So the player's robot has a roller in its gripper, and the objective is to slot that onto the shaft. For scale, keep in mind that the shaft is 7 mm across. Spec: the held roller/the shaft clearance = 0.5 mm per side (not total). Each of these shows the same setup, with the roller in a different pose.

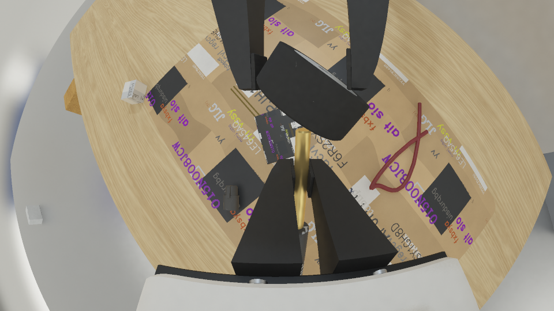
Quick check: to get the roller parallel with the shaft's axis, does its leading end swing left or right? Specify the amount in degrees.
33 deg right

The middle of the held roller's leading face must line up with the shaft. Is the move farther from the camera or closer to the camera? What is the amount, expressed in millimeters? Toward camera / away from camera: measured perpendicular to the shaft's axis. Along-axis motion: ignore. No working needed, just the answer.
6 mm farther

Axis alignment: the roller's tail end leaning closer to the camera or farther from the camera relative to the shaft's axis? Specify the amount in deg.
7 deg closer
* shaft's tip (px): (303, 129)
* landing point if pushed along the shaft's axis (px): (300, 133)

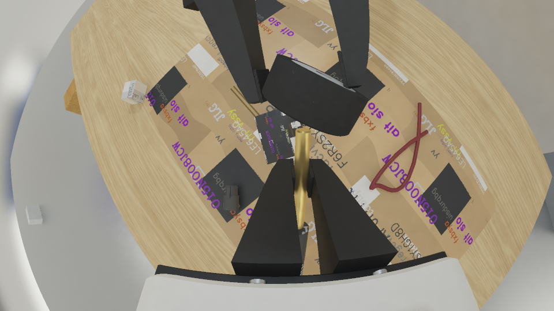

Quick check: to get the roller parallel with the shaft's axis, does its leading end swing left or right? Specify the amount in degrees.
23 deg right

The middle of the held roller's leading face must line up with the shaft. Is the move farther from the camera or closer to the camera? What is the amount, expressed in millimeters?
1 mm closer

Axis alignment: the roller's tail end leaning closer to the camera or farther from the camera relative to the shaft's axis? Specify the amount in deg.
5 deg closer
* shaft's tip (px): (303, 129)
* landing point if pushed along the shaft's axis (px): (305, 129)

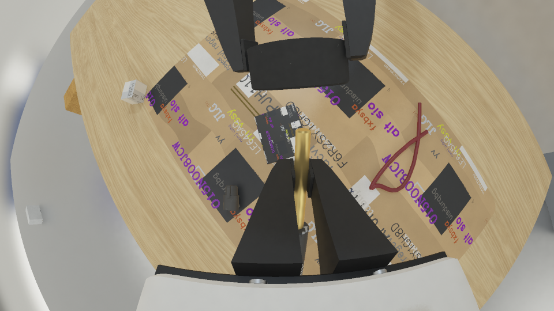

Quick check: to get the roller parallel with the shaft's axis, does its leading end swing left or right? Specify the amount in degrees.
6 deg left

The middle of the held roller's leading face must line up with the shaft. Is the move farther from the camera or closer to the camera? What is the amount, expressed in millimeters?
3 mm closer
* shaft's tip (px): (303, 129)
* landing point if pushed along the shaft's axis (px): (299, 127)
